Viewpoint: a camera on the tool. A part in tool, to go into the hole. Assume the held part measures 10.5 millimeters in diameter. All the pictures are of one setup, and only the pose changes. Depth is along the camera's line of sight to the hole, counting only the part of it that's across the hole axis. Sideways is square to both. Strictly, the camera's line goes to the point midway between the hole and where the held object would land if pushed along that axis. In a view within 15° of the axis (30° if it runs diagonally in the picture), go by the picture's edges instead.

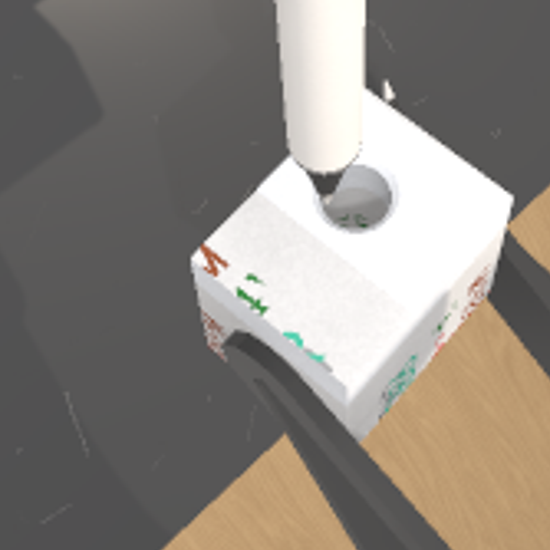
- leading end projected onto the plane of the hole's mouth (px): (326, 208)

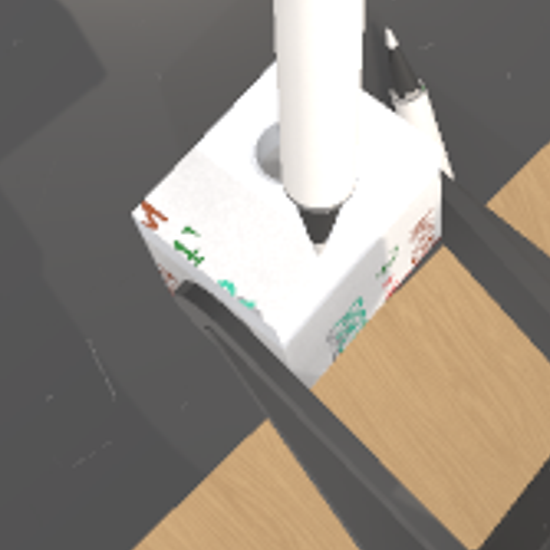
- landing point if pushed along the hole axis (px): (323, 272)

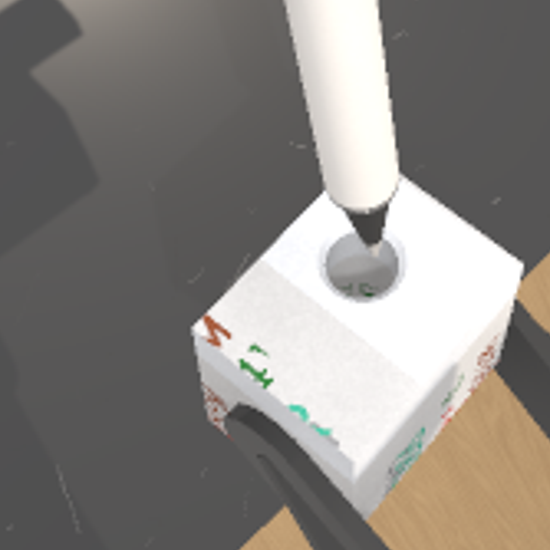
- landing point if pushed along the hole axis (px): (374, 261)

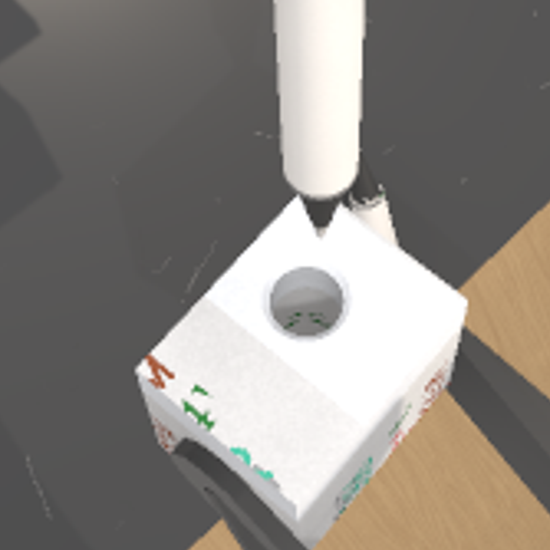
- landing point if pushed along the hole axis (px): (320, 247)

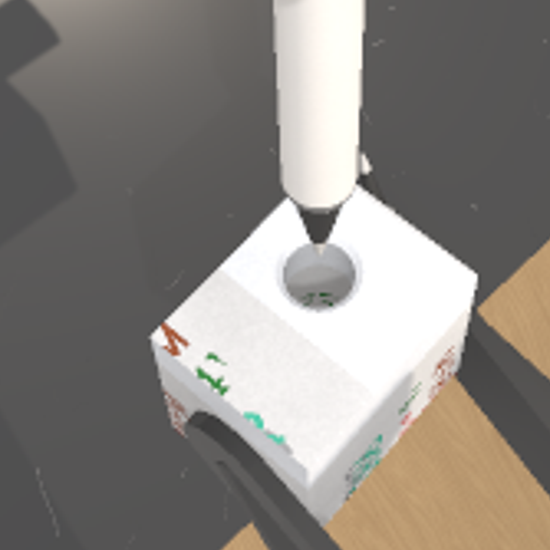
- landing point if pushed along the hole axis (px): (319, 271)

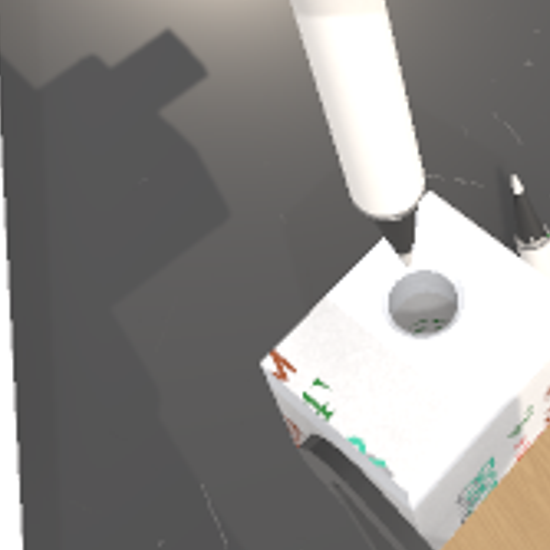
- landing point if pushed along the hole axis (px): (416, 309)

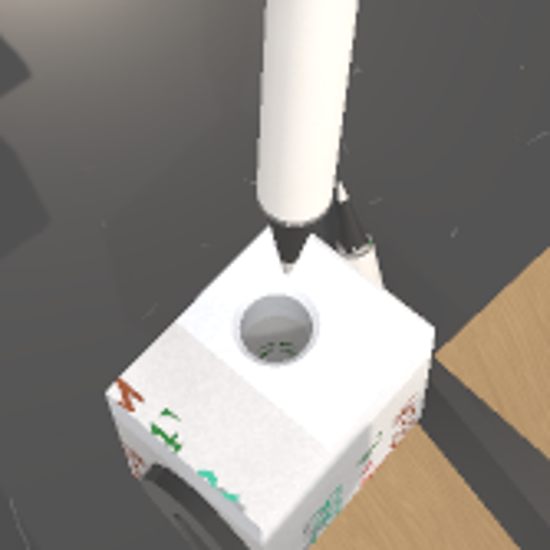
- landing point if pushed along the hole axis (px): (288, 301)

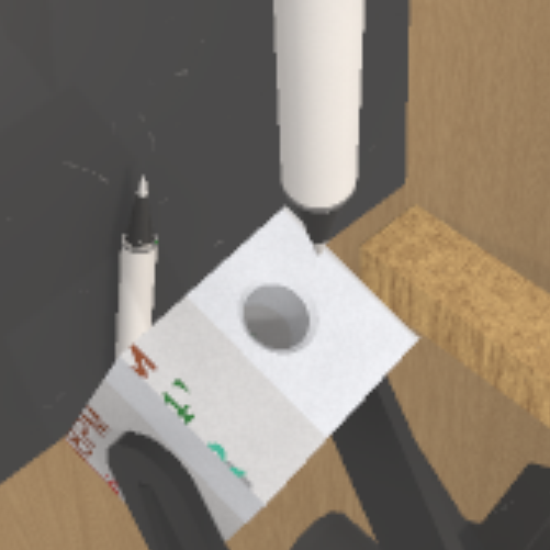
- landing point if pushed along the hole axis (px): (276, 304)
